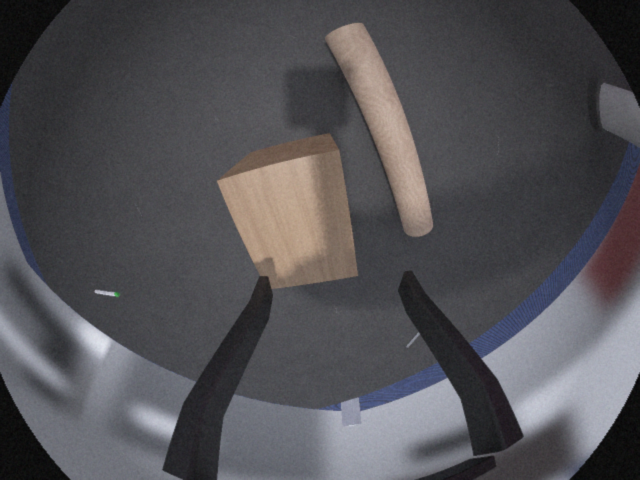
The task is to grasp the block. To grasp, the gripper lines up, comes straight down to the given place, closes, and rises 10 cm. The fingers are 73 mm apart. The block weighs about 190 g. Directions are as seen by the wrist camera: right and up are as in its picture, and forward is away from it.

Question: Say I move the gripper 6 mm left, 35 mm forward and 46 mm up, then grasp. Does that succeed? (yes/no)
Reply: no

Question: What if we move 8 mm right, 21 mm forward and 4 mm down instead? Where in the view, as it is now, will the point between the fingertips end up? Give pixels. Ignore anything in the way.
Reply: [347, 285]

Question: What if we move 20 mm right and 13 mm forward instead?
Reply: [367, 280]

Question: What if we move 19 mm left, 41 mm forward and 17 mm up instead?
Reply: [306, 251]

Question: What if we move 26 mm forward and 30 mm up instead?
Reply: [334, 232]
